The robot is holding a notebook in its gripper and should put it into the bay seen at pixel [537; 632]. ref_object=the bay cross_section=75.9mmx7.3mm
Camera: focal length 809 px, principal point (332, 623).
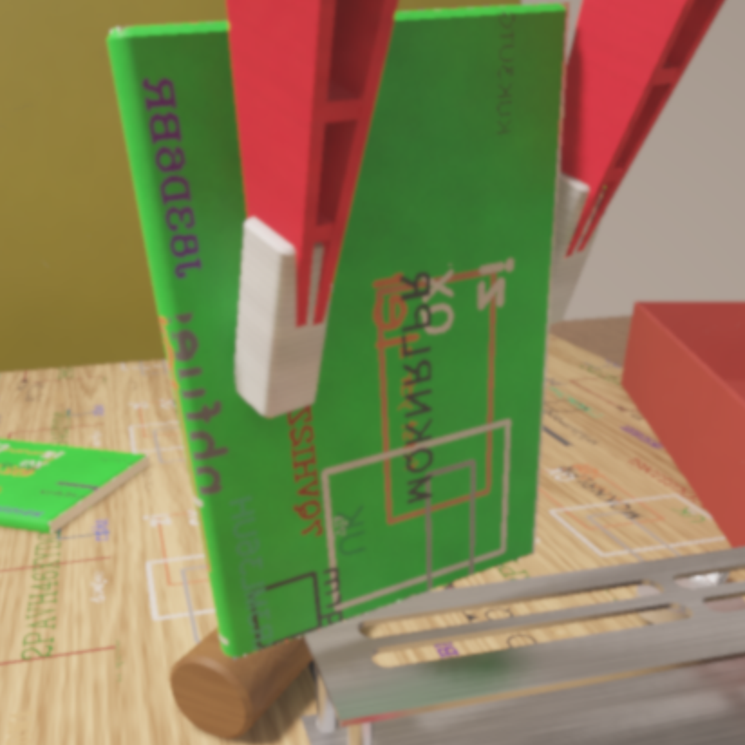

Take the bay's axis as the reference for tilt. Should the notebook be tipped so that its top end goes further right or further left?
right

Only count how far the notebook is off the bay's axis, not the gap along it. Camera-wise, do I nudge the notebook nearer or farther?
farther

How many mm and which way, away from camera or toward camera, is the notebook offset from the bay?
7 mm toward the camera.

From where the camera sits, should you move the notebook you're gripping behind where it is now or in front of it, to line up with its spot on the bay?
Behind

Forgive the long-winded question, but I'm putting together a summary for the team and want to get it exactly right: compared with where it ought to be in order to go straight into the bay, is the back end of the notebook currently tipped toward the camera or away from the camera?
Toward

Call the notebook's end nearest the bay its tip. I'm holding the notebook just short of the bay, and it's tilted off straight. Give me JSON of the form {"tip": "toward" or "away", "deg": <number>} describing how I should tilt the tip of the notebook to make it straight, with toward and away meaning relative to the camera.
{"tip": "toward", "deg": 2}

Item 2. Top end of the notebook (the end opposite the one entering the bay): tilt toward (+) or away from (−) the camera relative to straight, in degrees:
2°

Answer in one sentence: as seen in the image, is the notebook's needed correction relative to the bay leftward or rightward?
Its needed correction is rightward.

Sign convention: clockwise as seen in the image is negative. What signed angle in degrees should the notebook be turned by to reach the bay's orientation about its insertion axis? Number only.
-13

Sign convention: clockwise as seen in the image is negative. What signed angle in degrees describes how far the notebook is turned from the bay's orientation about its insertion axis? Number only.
13

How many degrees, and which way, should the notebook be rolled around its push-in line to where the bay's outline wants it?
13° clockwise.

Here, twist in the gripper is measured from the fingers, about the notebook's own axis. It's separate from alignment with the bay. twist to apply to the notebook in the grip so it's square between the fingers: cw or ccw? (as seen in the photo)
ccw
